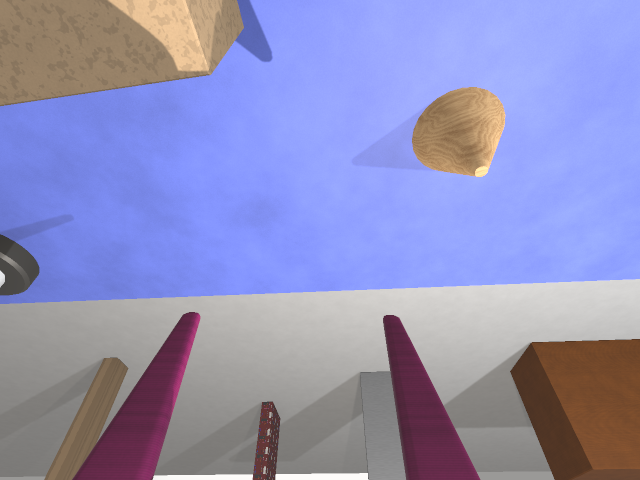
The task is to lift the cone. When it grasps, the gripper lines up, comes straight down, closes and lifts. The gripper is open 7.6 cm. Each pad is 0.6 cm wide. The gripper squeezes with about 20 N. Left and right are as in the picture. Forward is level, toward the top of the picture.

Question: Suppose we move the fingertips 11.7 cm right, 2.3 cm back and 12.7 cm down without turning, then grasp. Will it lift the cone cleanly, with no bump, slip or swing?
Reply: No.

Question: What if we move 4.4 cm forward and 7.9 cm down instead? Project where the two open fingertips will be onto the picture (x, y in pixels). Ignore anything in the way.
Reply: (219, 128) and (373, 131)

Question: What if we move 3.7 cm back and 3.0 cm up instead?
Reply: (203, 423) and (381, 426)

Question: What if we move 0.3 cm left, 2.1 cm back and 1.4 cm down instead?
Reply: (212, 314) and (368, 317)
